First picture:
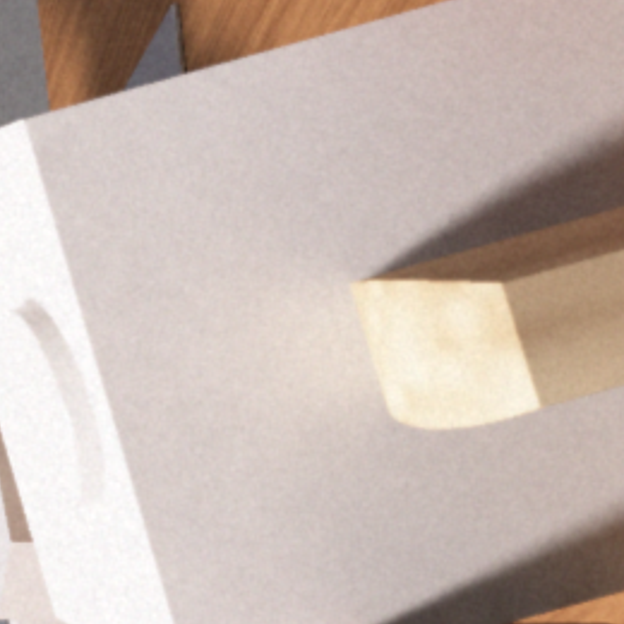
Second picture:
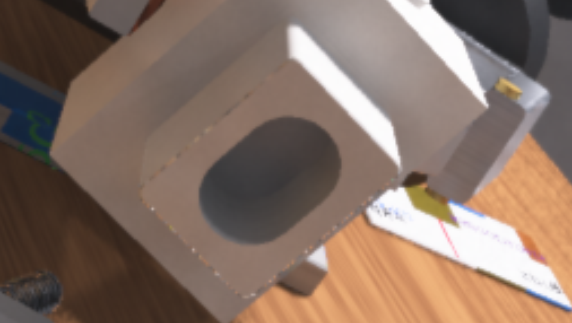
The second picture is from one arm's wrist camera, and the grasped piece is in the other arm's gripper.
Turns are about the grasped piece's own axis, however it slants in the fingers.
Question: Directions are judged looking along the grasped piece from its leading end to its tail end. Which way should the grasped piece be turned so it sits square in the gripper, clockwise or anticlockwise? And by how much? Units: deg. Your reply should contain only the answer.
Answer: Anticlockwise, 16 deg
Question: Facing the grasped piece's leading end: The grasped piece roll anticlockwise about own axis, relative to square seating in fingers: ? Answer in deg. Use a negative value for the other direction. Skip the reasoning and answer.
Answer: -16
